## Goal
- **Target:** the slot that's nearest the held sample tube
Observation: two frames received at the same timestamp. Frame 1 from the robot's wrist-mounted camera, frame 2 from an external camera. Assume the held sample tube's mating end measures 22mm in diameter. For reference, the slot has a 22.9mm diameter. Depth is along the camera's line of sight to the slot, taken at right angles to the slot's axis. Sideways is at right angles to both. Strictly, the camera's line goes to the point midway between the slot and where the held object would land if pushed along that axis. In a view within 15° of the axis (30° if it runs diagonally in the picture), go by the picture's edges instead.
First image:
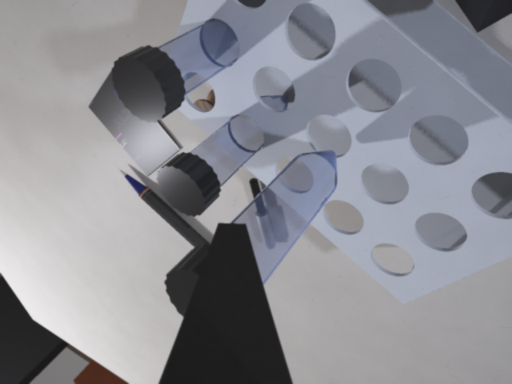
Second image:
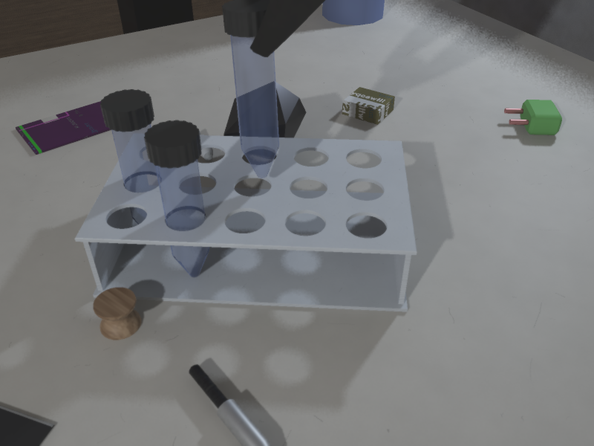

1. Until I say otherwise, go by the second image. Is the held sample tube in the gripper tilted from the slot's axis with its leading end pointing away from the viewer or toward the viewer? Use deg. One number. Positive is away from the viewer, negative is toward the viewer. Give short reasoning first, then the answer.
If it were straight, the held sample tube would be seen about 56° from end-on
It's seen about 60° from end-on
Its tail end leans 60 - 56 = 4° away from the viewer, so its leading end points toward the viewer
Answer: -4

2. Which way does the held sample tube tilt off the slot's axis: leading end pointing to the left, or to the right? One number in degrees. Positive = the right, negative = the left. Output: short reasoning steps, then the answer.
Leading end at (262, 175)
50 mm back along its center line: (256, 96)
If it were straight, that would be at (258, 99)
The difference has a component of 1.6 px to the left
At about 1.84 px/mm, that's 1.6 / 1.84 = 0.9 mm
Its tail end leans asin(0.9 / 50) = 1° that way, so its leading end points to the right
Answer: 1

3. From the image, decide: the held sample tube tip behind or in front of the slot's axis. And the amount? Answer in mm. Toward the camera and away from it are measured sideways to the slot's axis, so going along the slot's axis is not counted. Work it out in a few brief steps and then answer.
The second image: leading end at (262, 175), slot at (252, 185)
The first image: leading end at (330, 155), slot at (328, 137)
Let g be the gap along the axis, d the offset away from the second image's camera, and s the offset to the right in the second image
s ≈ 6.1 mm
In the second image it looks 5.2 mm out along the axis: 0.82 g + 0.58 d - 0.01 s = 5.2
In the first image it looks 5.6 mm out along the axis: 0.62 g - 0.78 d - 0.11 s = 5.6
Solving: g = 7.7 mm, d = -1.9 mm
Answer: In front, 1.9 mm

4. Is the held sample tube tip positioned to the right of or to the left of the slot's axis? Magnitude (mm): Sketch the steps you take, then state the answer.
Leading end at (262, 175), slot at (252, 185)
Gap along the axis ≈ 7.7 mm
Pushed straight in, it lands at (262, 186)
Its miss has a component of 10.1 px to the right
Scale that way ≈ 1.66 px/mm
Offset = 10.1 / 1.66 = 6.1 mm
Answer: Right, 6.1 mm
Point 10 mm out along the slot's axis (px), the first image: (319, 147)
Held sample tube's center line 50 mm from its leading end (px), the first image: (279, 215)
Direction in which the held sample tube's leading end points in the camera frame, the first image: [0.51, -0.51, 0.70]
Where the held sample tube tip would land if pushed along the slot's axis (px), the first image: (337, 147)
